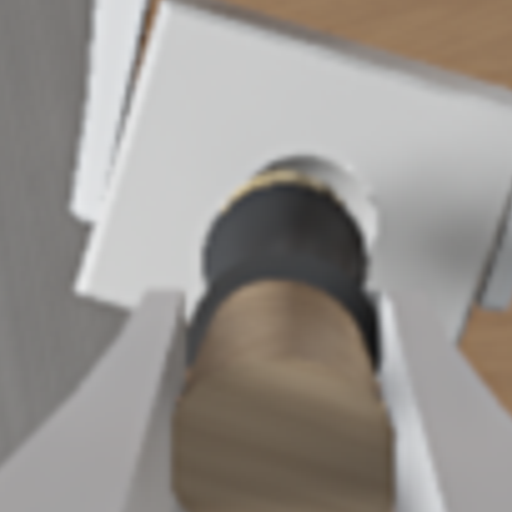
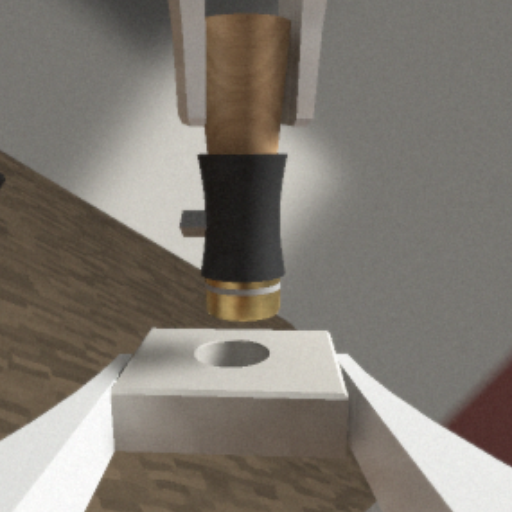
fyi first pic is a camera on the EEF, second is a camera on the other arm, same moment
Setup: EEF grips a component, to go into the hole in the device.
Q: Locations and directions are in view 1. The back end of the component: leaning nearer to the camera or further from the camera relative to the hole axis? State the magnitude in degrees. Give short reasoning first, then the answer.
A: Tip at (285, 239)
50 mm back along its center line: (284, 390)
If it were straight, that would be at (284, 390)
The difference has a component of 0.0 px further from the camera
At about 9.37 px/mm, that's 0.0 / 9.37 = 0.0 mm
Its back end leans asin(0.0 / 50) = 0° that way
Answer: 0°
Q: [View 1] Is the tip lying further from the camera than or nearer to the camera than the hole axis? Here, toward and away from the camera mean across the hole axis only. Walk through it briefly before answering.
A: View 1: tip at (285, 239), hole at (304, 223)
View 2: tip at (242, 310), hole at (231, 352)
Let g be the gap along the axis, d the offset away from view 1's camera, and s the offset to the right in view 1
s ≈ -2.7 mm
In view 1 it looks 1.9 mm out along the axis: 0.29 g + 0.96 d + 0.02 s = 1.9
In view 2 it looks 10.9 mm out along the axis: 0.93 g + 0.36 d - 0.09 s = 10.9
Solving: g = 12.1 mm, d = -1.6 mm
Answer: Nearer
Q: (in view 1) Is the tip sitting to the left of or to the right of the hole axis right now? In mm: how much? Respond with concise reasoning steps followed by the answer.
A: Tip at (285, 239), hole at (304, 223)
Gap along the axis ≈ 12.0 mm
Pushed straight in, it lands at (285, 213)
Its miss has a component of 19.2 px to the left
Scale that way ≈ 7.14 px/mm
Offset = 19.2 / 7.14 = 2.7 mm
Answer: Left, 2.7 mm
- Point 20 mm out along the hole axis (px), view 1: (306, 269)
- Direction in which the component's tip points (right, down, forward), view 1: [0.02, -0.25, 0.97]
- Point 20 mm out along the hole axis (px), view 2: (231, 279)
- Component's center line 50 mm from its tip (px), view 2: (242, 101)
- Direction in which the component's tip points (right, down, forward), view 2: [0.01, 0.95, 0.31]
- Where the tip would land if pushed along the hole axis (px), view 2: (243, 353)
